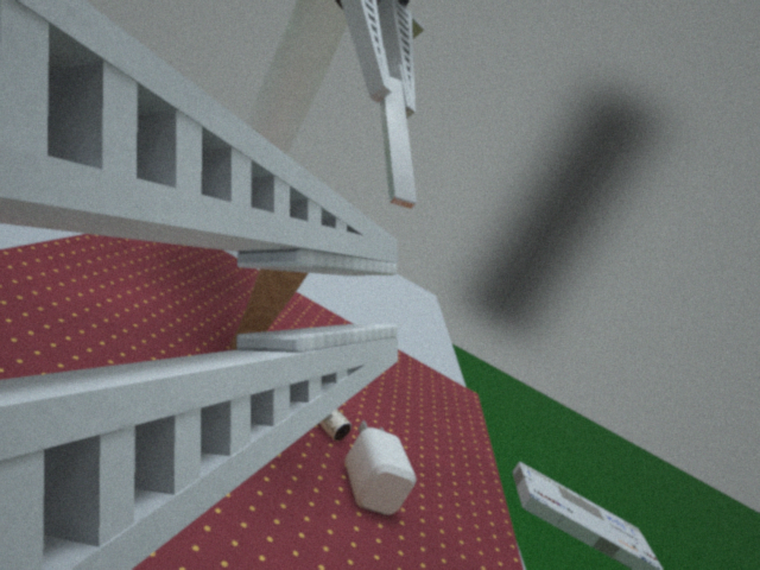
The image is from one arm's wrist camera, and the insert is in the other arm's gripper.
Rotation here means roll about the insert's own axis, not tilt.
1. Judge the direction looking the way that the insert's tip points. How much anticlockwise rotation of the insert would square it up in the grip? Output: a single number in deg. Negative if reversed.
+20

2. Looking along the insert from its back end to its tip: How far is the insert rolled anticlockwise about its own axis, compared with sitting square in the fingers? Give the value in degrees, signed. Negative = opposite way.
-20
